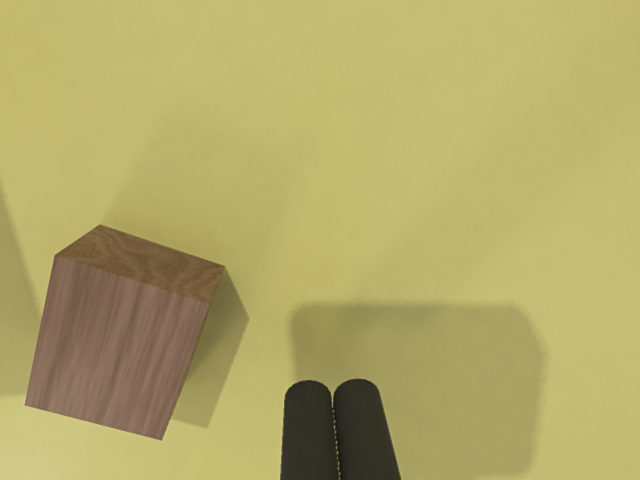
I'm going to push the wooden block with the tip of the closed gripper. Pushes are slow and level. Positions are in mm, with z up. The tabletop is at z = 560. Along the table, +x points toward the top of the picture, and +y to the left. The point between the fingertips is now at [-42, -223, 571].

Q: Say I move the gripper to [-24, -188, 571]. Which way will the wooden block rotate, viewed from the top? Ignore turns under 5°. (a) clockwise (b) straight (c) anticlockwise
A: c

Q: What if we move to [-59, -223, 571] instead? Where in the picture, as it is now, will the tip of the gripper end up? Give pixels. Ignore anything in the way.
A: [331, 461]

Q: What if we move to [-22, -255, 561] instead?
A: [478, 288]
